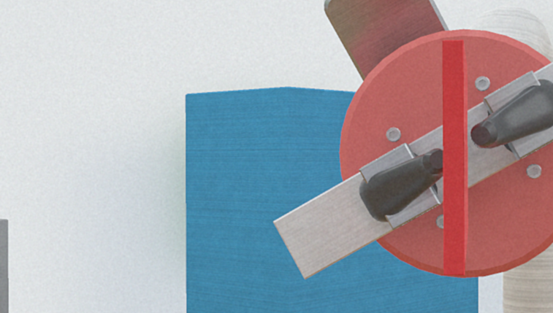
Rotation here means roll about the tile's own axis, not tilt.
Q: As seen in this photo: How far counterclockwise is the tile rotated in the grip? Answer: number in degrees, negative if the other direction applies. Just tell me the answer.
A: -29

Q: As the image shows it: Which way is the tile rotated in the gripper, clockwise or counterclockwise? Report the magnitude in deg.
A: Clockwise, 29°

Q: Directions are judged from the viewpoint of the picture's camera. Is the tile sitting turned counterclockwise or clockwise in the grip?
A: Clockwise

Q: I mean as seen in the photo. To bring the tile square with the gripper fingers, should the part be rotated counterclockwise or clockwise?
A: Counterclockwise
